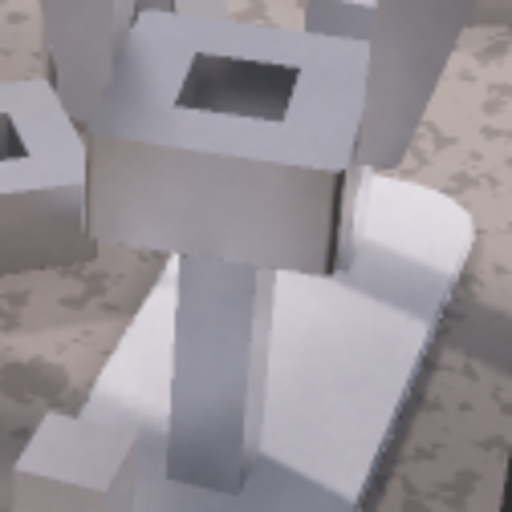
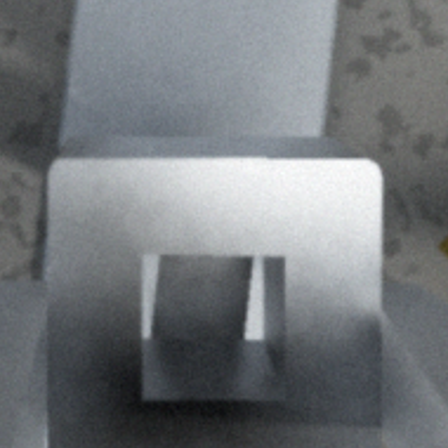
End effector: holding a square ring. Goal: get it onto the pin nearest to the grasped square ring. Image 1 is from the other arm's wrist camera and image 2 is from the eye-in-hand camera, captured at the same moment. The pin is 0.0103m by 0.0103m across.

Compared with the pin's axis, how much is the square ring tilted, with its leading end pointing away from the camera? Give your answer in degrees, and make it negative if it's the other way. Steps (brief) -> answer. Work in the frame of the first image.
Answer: Leading end at (230, 191)
10 mm back along its center line: (235, 123)
If it were straight, that would be at (235, 123)
The difference has a component of 0.0 px toward the camera
At about 4.33 px/mm, that's 0.0 / 4.33 = 0.0 mm
Its rear end leans asin(0.0 / 10) = 0° that way
=> 0

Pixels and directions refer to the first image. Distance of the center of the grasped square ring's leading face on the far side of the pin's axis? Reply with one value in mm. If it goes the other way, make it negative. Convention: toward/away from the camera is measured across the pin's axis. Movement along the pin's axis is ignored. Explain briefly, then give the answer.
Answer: The first image: leading end at (230, 191), pin at (234, 183)
The second image: leading end at (202, 277), pin at (202, 297)
Let g be the gap along the axis, d the offset away from the first image's camera, and s the offset to the right in the first image
s ≈ -0.3 mm
In the first image it looks -1.1 mm out along the axis: 0.84 g + 0.55 d = -1.1
In the second image it looks -2.0 mm out along the axis: 0.31 g + 0.95 d - 0.07 s = -2.0
Solving: g = 0.1 mm, d = -2.2 mm
=> -2.2

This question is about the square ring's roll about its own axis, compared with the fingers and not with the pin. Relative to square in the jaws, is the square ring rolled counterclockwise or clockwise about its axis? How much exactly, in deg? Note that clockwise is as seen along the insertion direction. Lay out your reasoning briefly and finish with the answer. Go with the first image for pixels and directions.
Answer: Across its leading end, its midline runs from (110, 172) to (353, 210)
Square in the fingers, that would run from (110, 172) to (353, 210)
So it's rolled about 0°
=> 0°

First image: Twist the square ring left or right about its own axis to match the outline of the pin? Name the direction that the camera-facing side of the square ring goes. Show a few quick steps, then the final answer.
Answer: Across its leading end, its midline runs from (110, 172) to (353, 210)
Matched to the pin, that would run from (114, 165) to (350, 218)
So it's rolled about 6° right
=> Left

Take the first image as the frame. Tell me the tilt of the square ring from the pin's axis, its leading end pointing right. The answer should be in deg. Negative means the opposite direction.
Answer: 0
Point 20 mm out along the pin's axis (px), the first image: (244, 44)
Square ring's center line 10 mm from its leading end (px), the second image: (209, 308)
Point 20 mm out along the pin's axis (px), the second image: (218, 371)
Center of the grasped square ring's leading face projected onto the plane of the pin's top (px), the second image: (202, 277)
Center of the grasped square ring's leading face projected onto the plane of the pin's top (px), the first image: (230, 192)
